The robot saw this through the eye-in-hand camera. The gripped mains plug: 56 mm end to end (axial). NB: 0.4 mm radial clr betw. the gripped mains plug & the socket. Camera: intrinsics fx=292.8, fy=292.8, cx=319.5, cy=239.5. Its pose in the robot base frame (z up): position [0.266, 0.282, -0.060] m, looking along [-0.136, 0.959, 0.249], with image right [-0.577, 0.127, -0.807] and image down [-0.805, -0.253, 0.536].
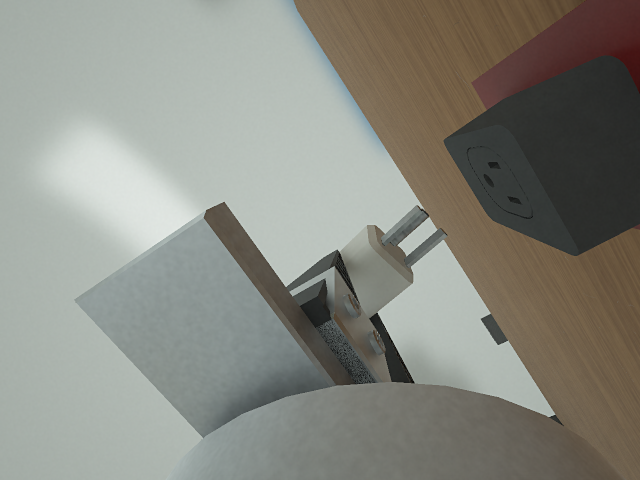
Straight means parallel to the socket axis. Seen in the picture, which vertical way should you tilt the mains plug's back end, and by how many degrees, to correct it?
Up, 10°
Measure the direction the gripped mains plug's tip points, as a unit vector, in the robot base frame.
[0.20, -0.07, -0.98]
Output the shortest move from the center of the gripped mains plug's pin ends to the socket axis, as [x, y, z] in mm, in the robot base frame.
[0.9, -11.2, 0.0]
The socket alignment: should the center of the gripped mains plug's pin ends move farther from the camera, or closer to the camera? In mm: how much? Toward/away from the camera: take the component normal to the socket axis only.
closer, 11.0 mm
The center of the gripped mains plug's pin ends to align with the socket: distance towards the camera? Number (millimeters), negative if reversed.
+11.0
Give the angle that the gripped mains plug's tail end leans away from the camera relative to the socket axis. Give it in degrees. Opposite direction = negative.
+7
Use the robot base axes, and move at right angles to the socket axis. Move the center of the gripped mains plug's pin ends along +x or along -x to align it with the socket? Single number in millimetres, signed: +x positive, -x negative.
+0.9
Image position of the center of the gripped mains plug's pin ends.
(429, 215)
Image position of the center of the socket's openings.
(496, 181)
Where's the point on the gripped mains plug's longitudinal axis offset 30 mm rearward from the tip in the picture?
(371, 266)
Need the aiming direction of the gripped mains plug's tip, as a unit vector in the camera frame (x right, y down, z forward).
[0.66, -0.67, -0.34]
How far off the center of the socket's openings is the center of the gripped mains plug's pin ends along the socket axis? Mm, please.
21.7 mm
